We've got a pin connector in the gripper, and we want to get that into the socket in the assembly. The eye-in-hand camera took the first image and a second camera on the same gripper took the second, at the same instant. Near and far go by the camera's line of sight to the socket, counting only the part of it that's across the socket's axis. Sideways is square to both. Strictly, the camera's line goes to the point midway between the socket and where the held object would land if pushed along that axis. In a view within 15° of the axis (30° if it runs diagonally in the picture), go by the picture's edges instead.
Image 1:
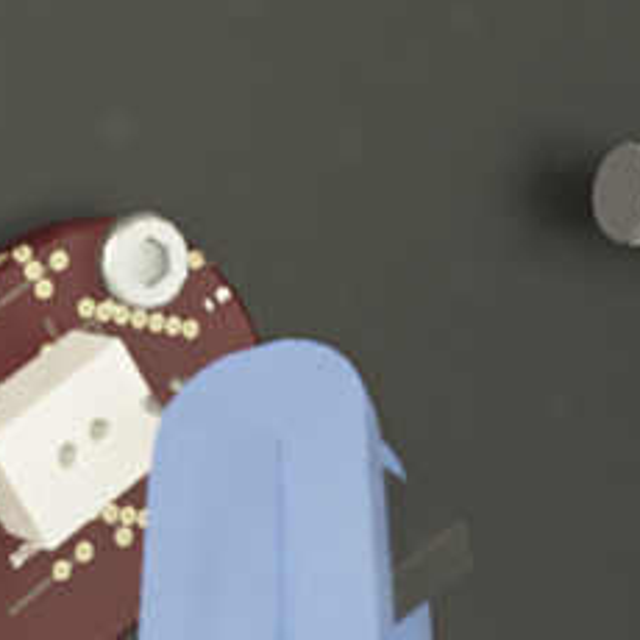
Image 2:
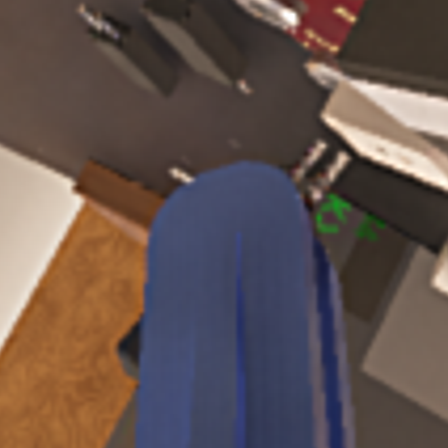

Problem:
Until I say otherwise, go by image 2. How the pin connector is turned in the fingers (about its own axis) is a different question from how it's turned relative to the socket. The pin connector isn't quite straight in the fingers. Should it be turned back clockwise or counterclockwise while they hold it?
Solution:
It should be turned back counterclockwise, 13 degrees.
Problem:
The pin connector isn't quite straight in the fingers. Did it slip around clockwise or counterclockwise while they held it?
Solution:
It slipped around clockwise, 13 degrees.
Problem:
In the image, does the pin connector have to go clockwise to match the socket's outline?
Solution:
No.
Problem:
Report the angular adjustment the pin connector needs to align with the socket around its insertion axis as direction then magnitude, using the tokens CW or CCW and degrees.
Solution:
CCW 8
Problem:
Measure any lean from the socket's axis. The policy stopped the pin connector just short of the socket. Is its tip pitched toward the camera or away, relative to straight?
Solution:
Its tip is pitched away from the camera.
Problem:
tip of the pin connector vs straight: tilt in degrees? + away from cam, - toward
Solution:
+17°
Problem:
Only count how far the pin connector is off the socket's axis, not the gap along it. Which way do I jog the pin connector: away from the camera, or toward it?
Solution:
toward
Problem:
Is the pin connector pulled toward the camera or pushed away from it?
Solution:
pushed
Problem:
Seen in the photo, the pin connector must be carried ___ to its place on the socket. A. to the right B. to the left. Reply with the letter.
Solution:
A
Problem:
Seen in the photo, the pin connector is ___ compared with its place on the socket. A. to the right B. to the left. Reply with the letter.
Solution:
B
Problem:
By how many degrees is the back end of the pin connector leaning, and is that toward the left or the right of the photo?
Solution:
10°, toward the left.
